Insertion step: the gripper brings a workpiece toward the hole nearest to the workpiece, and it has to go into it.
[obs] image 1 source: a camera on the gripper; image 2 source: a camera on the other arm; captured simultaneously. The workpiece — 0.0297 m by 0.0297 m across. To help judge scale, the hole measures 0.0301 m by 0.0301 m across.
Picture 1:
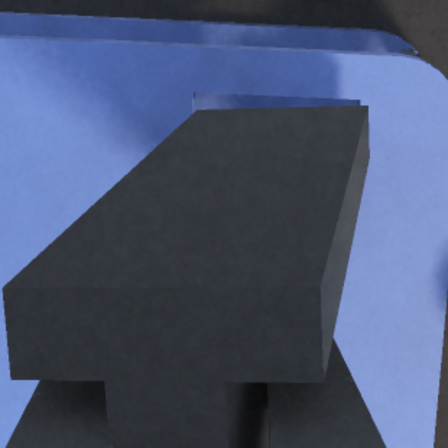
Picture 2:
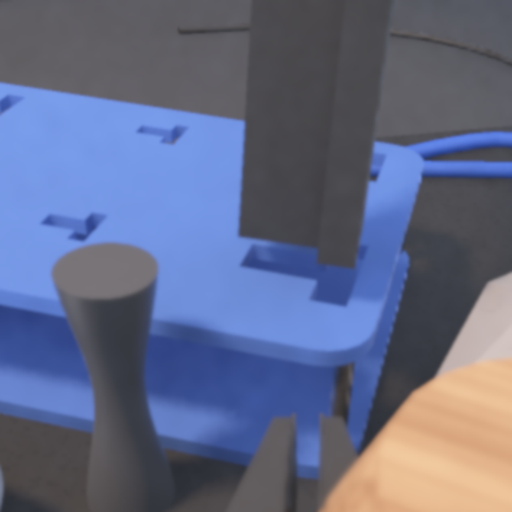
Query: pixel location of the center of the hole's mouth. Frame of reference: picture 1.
(272, 177)

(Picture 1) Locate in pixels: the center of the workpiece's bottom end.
(285, 191)

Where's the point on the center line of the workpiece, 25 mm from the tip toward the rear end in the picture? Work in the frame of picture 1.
(267, 228)

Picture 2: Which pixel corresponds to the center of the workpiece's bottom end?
(300, 237)

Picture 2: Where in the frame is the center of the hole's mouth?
(301, 264)

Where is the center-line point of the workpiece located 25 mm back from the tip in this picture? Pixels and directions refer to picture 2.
(310, 138)

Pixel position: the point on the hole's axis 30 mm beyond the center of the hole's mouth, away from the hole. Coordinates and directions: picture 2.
(307, 157)

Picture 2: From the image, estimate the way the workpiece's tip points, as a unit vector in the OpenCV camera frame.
[-0.11, 0.86, 0.49]

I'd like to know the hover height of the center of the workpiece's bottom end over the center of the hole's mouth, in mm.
9.3

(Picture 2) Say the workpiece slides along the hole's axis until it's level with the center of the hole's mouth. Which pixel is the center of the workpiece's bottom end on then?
(298, 268)

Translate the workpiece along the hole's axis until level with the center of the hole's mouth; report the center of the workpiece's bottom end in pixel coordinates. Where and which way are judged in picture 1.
(283, 178)

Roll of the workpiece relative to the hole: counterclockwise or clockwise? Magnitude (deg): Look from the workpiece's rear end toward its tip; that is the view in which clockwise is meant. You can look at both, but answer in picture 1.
6 degrees counterclockwise

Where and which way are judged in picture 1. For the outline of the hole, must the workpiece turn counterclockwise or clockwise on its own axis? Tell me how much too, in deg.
6 degrees clockwise

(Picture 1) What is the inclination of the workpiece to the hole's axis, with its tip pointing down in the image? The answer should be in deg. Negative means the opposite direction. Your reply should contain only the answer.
+1

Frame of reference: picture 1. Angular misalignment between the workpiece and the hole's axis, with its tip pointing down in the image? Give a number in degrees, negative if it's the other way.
+1

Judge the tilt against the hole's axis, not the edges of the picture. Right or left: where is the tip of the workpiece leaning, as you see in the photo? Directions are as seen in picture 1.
right

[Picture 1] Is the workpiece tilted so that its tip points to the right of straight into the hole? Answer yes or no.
yes

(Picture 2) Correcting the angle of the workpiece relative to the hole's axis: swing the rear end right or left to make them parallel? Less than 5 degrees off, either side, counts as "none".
none

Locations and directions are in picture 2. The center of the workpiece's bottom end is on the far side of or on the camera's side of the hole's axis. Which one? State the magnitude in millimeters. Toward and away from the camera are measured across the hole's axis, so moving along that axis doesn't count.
1.9 mm to the camera's side

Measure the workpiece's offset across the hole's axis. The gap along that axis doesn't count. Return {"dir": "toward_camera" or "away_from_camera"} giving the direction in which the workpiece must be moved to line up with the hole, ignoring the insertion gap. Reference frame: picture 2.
{"dir": "away_from_camera"}
